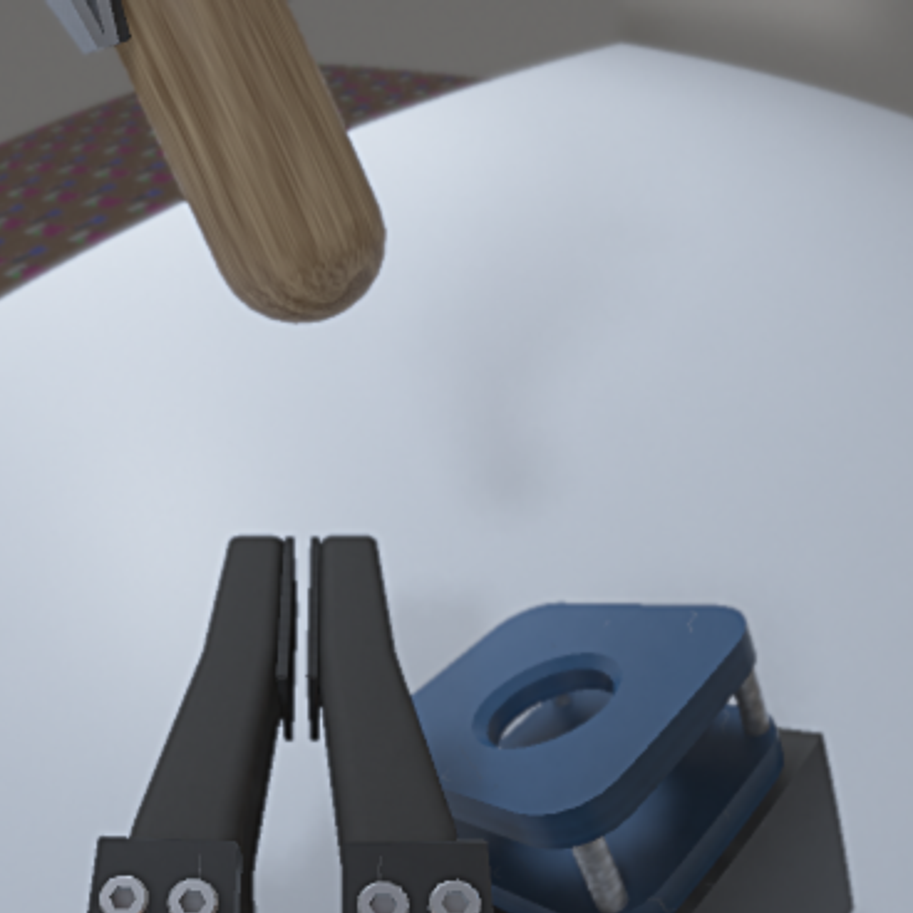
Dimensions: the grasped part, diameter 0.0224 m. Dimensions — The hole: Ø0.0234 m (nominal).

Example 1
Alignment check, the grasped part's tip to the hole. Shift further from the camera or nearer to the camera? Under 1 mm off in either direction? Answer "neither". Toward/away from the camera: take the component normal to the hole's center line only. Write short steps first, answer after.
Tip at (333, 315), hole at (545, 698)
Gap along the axis ≈ 70.2 mm
Pushed straight in, it lands at (543, 748)
Its miss has a component of 44.6 px nearer to the camera
Scale that way ≈ 3.01 px/mm
Offset = 44.6 / 3.01 = 14.8 mm
Answer: further
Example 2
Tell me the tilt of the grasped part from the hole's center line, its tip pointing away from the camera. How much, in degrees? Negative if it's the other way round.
+8
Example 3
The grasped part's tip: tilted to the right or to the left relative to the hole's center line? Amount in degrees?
4° left
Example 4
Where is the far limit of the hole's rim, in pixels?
(532, 671)
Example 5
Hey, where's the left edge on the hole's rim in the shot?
(483, 726)
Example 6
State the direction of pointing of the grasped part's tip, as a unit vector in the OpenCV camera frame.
[0.39, 0.83, 0.40]
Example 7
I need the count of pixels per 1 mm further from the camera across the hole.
2.7
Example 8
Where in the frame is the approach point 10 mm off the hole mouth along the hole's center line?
(523, 649)
